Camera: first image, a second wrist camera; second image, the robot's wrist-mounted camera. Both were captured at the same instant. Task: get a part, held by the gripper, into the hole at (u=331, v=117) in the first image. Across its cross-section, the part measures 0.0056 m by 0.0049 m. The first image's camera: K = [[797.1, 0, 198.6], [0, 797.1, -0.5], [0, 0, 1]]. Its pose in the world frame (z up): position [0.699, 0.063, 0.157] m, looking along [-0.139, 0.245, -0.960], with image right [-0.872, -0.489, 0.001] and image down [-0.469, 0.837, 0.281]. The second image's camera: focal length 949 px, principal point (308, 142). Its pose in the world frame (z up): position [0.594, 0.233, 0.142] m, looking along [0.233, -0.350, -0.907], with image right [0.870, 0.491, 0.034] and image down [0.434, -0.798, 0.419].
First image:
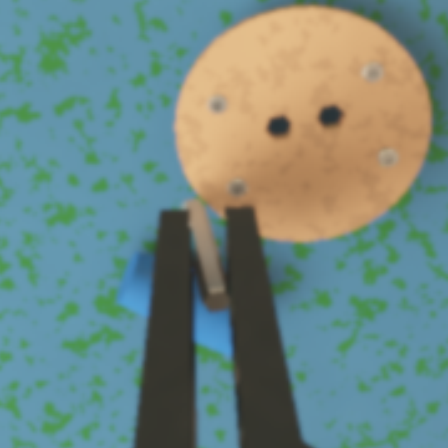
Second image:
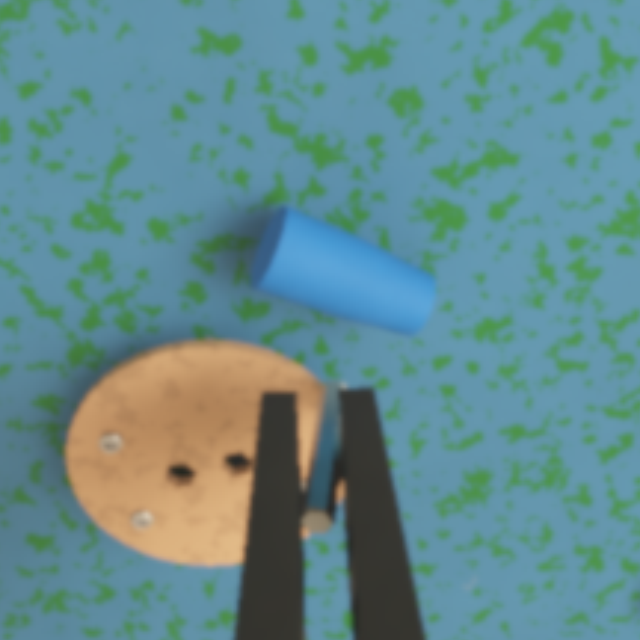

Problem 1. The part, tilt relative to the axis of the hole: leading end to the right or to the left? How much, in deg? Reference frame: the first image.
Left, 9°
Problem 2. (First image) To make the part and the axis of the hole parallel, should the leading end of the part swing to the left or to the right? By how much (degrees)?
Right, 9°
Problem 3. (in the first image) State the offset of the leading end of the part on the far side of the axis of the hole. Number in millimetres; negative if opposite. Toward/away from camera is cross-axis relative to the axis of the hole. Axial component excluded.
15.4
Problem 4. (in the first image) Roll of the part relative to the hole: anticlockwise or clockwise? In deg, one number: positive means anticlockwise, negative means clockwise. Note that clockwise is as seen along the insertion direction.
-10
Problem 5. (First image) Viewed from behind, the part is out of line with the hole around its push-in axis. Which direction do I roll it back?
Counterclockwise
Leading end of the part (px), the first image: (192, 208)
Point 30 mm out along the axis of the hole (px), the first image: (359, 191)
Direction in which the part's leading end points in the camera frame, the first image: [-0.15, -0.29, 0.95]
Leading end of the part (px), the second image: (335, 391)
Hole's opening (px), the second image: (180, 475)
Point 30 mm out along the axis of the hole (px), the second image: (163, 615)
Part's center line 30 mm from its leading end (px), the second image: (317, 520)
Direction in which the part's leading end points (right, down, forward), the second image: [0.12, -0.41, 0.91]
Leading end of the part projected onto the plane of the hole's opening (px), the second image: (335, 385)
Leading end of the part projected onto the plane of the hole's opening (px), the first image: (192, 204)
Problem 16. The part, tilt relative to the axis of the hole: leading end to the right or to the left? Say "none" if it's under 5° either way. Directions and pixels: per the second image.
Right
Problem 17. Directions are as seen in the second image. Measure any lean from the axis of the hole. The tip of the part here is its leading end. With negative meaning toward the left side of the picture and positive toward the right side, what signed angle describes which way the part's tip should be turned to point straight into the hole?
-9°
